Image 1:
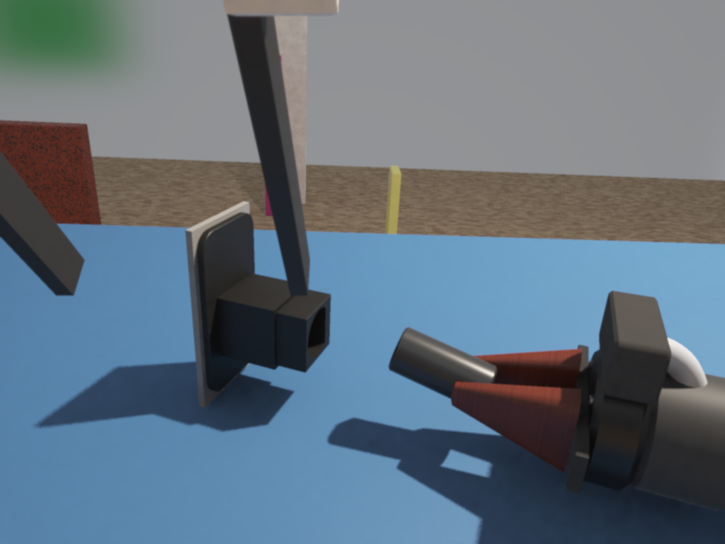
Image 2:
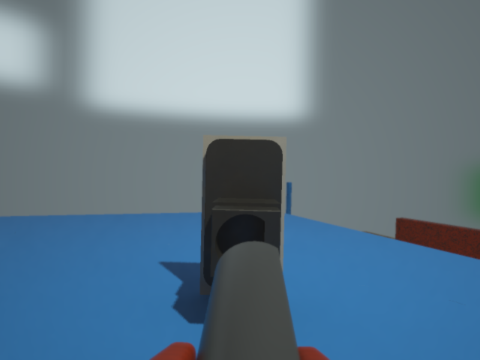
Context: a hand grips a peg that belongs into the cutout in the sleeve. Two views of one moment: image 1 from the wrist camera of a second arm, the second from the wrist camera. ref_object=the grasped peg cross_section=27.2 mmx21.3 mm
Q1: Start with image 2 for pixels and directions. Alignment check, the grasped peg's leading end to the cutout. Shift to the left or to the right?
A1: Left

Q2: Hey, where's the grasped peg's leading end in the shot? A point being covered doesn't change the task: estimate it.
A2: (253, 275)

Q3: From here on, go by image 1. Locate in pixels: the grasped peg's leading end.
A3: (397, 347)

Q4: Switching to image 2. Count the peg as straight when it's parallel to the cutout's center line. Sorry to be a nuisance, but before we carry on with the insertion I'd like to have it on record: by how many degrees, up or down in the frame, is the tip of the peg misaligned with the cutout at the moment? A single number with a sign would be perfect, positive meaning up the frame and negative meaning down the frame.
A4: +13.7°

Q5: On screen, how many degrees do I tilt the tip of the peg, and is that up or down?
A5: 13.7°, down

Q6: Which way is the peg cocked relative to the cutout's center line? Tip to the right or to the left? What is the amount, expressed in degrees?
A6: Right, 0.4°

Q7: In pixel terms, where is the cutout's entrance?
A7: (245, 244)

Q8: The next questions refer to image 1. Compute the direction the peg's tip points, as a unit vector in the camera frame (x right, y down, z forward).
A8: [-0.90, -0.39, 0.19]

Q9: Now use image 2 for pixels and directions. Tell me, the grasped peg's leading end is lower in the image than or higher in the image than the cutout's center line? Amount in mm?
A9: Lower, 0.1 mm

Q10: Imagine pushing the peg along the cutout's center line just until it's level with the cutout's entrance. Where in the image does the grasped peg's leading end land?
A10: (252, 244)

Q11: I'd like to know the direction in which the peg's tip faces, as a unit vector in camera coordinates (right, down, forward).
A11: [0.02, -0.25, 0.97]

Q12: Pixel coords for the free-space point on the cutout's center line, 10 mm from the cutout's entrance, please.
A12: (245, 249)

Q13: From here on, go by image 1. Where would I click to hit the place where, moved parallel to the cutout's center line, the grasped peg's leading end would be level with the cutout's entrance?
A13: (321, 330)

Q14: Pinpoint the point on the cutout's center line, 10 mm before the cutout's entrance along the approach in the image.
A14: (334, 336)

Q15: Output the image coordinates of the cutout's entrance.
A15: (318, 332)

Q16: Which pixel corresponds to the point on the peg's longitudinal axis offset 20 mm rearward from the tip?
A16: (429, 362)

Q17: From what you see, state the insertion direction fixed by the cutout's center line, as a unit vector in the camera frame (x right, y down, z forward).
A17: [-0.94, -0.18, 0.30]

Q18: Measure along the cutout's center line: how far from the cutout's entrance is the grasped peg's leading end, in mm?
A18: 47.9 mm

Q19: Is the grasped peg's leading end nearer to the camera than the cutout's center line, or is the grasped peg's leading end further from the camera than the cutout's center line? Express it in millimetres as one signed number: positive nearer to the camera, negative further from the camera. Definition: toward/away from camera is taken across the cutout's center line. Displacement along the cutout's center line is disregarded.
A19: -2.9

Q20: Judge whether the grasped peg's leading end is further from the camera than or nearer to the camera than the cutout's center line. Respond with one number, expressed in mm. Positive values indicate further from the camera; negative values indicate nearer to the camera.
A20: +2.9
